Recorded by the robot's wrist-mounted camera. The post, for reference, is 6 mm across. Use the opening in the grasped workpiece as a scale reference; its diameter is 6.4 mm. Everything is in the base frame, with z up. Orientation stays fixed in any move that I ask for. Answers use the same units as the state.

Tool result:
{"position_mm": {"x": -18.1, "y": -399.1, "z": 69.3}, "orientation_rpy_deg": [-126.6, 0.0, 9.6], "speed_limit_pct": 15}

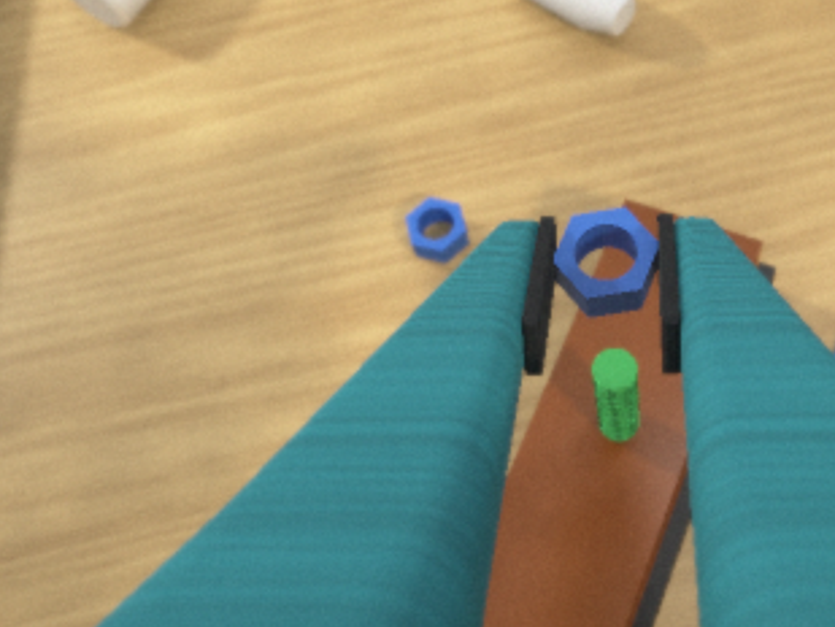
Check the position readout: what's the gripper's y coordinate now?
-399.1 mm

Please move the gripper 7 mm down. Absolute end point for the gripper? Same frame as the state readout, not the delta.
{"x": -18.1, "y": -399.1, "z": 62.3}
